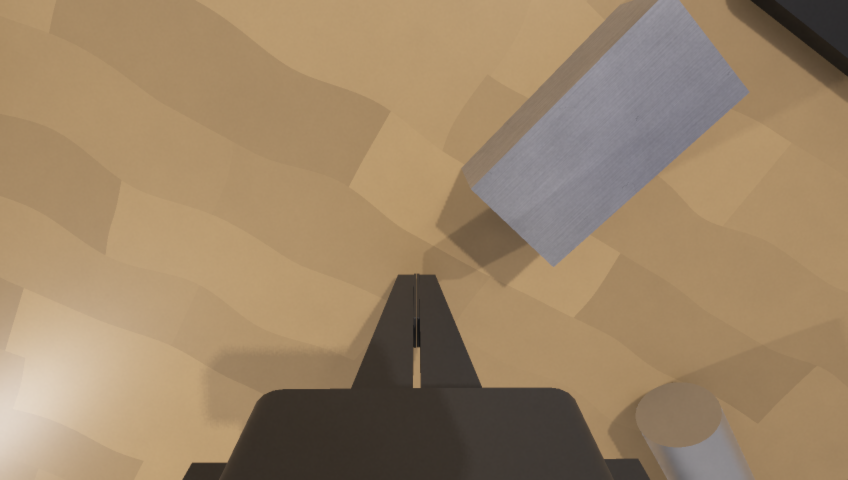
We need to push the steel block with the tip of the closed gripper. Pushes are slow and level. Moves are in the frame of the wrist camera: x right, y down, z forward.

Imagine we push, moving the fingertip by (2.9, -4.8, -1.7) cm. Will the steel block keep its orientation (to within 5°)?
No

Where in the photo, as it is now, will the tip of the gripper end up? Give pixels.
(502, 150)

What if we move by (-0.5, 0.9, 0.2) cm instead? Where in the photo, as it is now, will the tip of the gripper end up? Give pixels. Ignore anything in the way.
(403, 310)

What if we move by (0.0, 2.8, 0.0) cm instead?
(417, 361)

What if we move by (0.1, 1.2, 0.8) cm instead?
(419, 315)
